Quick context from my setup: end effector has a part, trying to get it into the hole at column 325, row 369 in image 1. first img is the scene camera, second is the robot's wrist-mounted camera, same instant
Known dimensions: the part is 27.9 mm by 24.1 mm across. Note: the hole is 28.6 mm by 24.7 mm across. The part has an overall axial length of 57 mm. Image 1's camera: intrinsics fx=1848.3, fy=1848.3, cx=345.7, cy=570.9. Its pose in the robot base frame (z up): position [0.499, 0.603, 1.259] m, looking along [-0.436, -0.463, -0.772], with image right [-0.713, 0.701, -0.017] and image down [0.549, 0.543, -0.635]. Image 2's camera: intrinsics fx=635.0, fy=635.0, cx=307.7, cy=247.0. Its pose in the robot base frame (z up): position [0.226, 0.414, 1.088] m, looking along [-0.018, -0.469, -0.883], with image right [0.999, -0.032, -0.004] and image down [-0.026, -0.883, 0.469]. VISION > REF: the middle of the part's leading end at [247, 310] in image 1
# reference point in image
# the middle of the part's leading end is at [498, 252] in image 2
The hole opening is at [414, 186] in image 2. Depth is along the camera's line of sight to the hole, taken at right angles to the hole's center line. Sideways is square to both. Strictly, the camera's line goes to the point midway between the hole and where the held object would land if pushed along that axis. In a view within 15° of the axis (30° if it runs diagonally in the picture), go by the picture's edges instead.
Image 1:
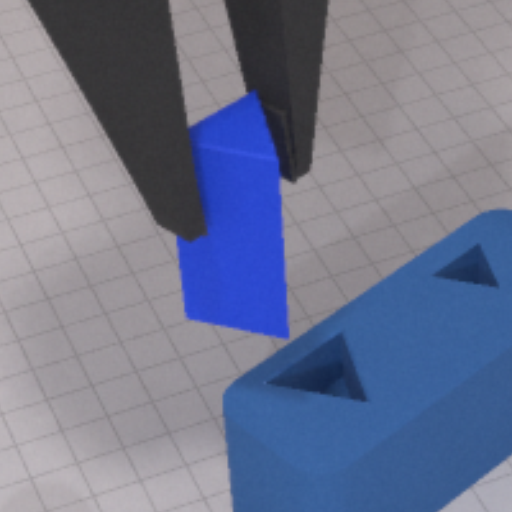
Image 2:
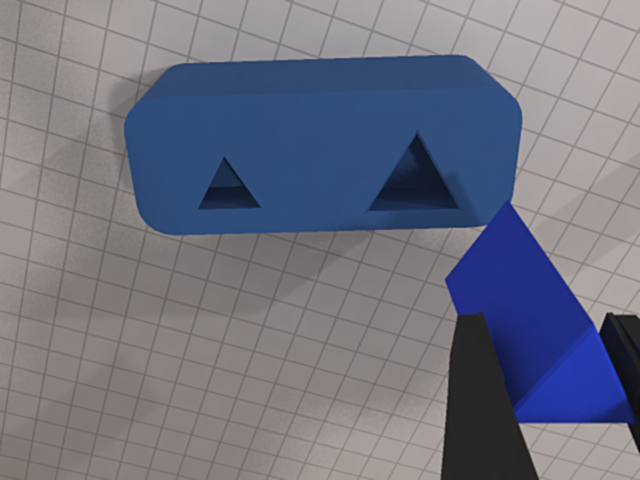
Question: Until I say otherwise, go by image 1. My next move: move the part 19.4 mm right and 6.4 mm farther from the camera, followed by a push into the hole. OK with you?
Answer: Yes. It's already straight, so go ahead.
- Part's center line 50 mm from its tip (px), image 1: [235, 152]
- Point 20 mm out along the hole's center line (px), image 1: [323, 315]
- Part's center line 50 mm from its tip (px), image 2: [564, 370]
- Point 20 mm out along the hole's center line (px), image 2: [425, 214]
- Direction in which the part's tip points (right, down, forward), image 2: [0.00, -0.47, 0.88]
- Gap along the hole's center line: 28.9 mm
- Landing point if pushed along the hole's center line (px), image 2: [474, 208]
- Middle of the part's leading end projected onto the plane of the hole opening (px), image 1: [254, 390]
